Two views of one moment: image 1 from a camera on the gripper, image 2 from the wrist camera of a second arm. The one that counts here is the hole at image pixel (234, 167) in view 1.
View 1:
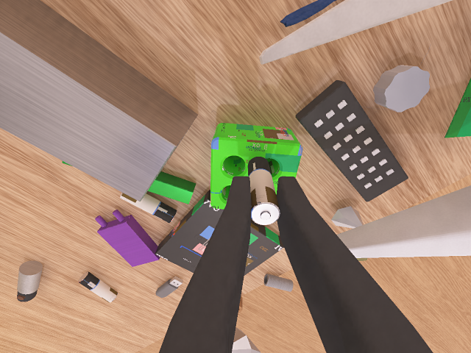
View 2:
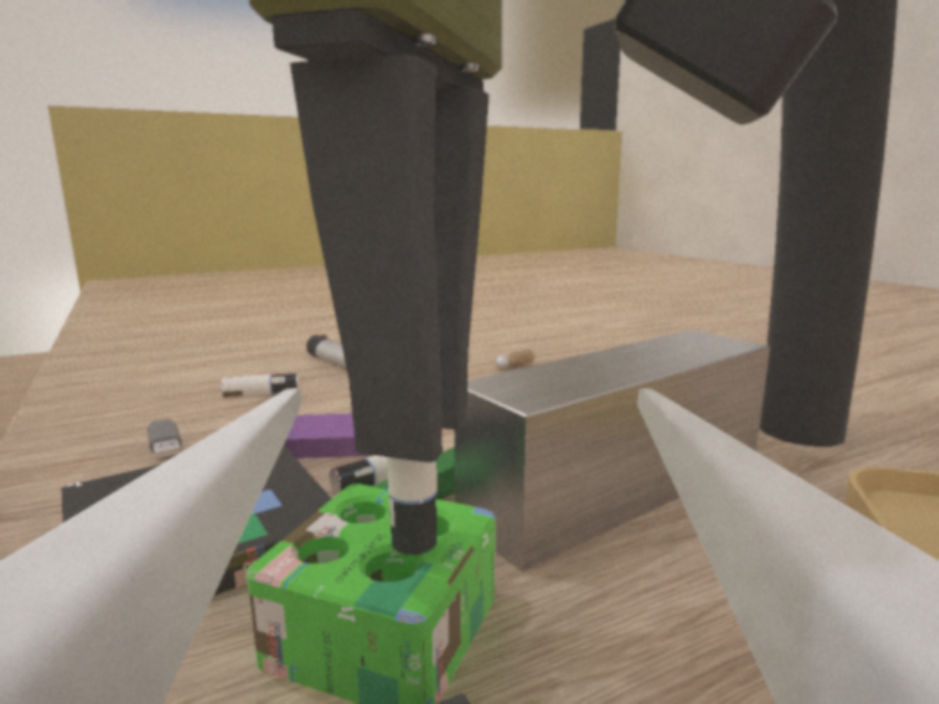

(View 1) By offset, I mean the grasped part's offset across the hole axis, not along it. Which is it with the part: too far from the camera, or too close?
Too close to the camera, 2 mm.
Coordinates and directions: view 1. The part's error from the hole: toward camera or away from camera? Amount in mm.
Toward camera, 2 mm.
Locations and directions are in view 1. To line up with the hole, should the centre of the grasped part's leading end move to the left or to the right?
Left
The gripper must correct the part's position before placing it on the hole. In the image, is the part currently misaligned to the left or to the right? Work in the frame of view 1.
To the right
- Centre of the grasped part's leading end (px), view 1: (258,165)
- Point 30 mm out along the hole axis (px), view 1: (232,191)
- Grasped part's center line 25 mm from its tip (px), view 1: (261,185)
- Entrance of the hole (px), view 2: (425,522)
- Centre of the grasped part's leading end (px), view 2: (414,542)
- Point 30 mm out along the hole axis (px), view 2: (423,439)
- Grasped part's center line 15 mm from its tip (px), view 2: (413,499)
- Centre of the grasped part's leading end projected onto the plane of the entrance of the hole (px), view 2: (414,550)
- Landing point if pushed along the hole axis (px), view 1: (258,163)
